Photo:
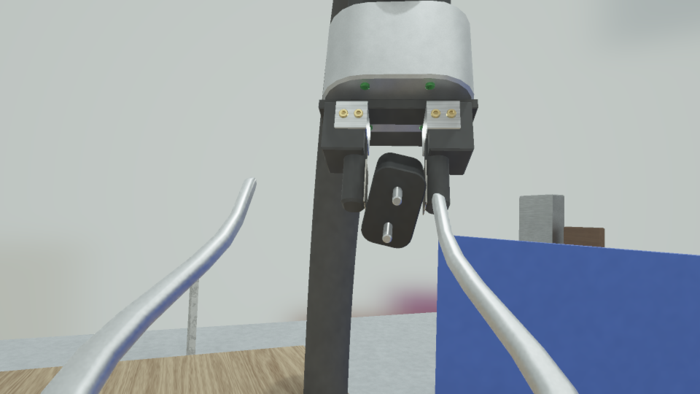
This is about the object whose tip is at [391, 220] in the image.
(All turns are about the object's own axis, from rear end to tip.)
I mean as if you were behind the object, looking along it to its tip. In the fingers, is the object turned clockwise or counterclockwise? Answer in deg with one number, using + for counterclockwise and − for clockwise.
13
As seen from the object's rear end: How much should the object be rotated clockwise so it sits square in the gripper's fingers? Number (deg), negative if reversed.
13
